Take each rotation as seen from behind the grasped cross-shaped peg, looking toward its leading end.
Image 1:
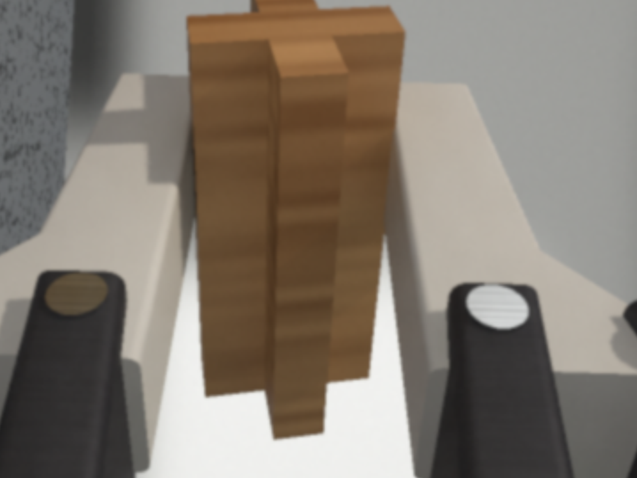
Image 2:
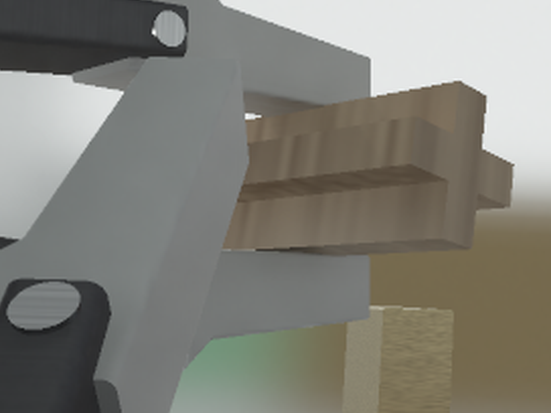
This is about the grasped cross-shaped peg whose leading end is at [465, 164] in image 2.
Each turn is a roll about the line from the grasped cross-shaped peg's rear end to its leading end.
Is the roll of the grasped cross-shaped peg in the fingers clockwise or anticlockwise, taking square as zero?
Anticlockwise
